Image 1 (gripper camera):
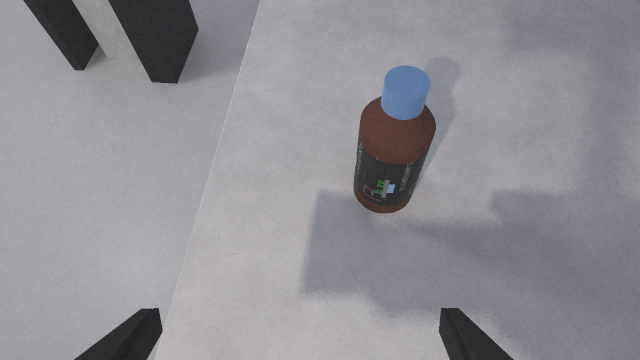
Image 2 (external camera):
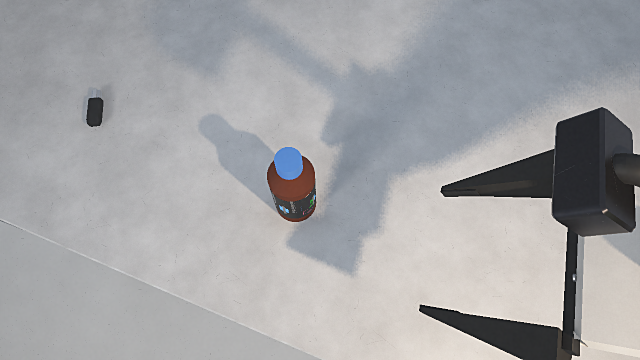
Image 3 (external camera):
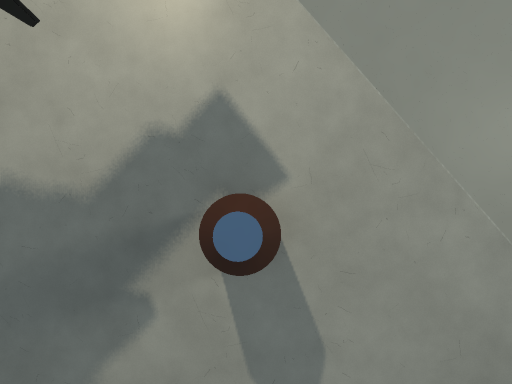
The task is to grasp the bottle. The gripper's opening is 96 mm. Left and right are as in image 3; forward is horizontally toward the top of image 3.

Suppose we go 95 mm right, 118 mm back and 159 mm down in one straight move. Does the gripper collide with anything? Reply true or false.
true
